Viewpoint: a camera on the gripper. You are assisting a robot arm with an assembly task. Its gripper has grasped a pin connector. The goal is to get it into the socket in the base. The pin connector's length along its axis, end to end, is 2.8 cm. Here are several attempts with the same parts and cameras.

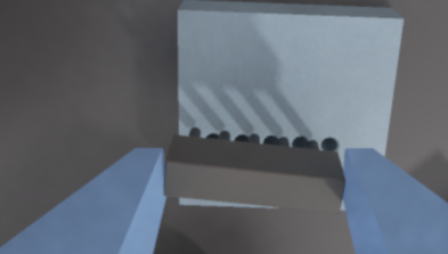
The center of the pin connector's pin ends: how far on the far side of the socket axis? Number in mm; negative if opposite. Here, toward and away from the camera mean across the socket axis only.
-2.4

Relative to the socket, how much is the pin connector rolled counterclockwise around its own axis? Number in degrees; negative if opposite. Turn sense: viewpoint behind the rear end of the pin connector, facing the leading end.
-4

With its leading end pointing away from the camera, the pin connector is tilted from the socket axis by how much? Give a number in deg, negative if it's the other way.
0

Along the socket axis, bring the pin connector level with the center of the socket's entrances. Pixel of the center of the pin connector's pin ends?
(254,136)

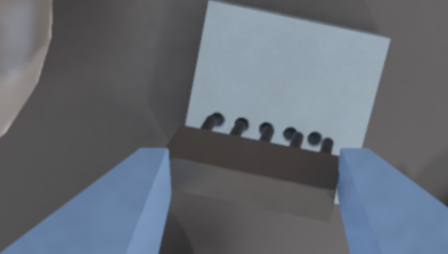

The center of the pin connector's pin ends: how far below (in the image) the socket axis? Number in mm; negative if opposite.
-7.4

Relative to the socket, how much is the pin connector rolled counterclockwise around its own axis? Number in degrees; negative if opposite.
5

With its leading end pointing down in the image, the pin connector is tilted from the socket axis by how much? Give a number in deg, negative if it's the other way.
-14

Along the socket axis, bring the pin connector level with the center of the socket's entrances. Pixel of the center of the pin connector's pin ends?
(264,106)

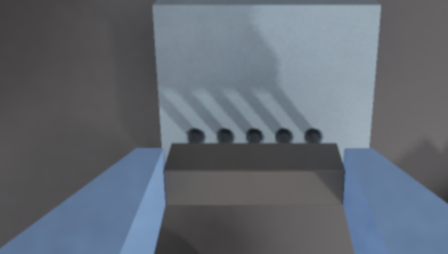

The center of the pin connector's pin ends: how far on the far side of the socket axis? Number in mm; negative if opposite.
0.0

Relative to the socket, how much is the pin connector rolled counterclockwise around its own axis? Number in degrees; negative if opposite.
0

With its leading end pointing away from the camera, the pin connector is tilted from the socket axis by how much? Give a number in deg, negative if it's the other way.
0

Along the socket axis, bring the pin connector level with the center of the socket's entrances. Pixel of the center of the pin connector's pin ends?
(254,136)

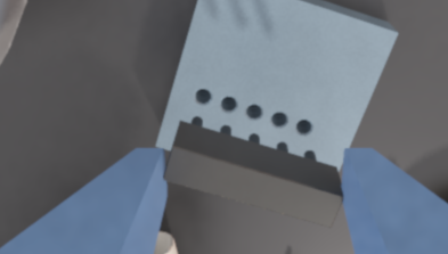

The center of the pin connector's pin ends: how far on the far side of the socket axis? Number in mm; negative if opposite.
0.1

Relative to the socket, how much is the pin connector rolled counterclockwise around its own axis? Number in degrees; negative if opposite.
0

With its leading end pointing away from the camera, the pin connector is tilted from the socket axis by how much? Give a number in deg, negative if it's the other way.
0

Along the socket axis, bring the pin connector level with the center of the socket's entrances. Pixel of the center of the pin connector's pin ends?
(254,112)

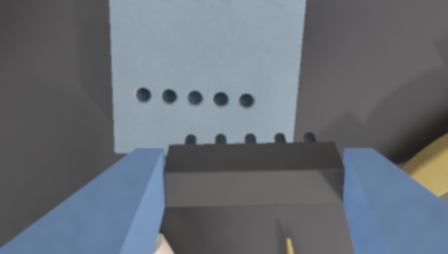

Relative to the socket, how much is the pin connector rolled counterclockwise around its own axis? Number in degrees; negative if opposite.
3

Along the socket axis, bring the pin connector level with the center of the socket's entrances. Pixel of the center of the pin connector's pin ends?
(250,104)

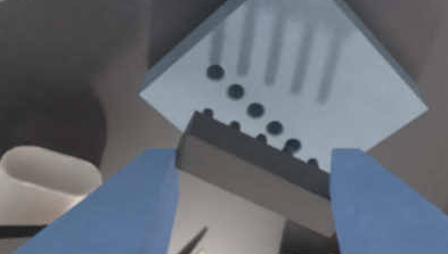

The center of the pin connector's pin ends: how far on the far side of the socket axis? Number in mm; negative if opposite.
4.0

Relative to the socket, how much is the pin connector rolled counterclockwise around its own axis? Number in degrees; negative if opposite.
20

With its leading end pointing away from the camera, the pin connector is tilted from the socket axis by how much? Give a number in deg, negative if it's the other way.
10

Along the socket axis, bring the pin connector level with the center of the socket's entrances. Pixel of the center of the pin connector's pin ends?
(261,122)

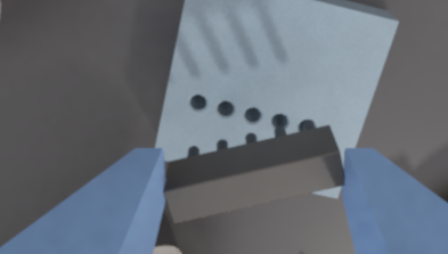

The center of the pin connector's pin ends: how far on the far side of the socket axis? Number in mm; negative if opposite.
2.1

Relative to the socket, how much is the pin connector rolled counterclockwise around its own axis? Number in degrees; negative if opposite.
27

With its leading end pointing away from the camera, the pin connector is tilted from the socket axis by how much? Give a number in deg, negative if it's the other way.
-1

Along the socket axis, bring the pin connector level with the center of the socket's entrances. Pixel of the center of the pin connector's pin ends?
(251,122)

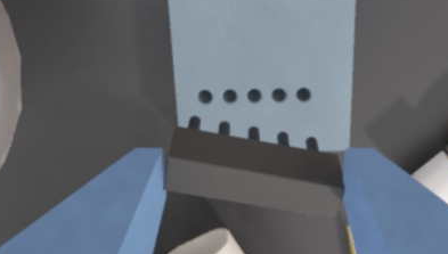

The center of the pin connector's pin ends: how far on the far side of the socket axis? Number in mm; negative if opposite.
-2.3

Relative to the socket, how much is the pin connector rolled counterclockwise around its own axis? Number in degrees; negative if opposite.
-13

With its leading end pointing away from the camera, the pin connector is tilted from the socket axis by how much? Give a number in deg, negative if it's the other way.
-5

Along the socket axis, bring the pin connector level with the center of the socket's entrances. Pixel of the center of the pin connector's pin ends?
(253,89)
